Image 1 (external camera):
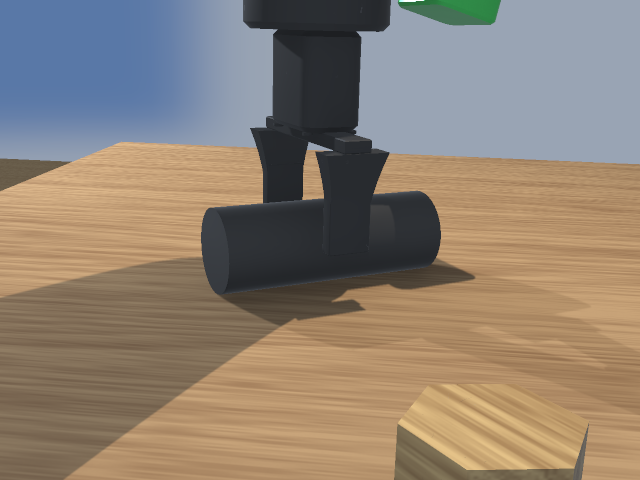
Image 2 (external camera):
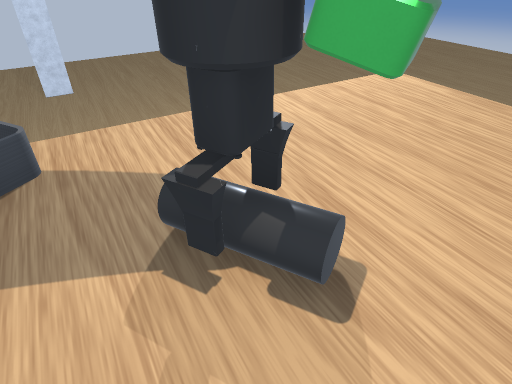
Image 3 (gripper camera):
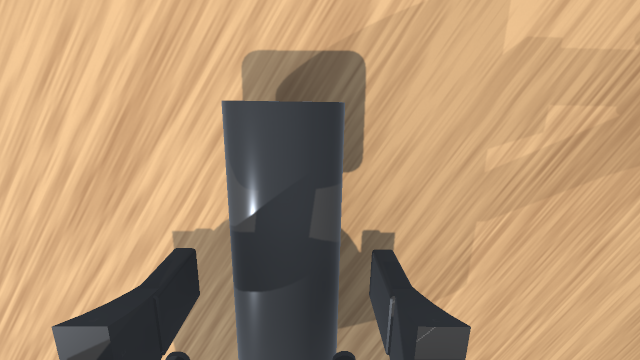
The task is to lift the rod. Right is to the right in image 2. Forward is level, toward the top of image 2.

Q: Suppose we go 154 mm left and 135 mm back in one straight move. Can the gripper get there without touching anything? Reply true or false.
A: false
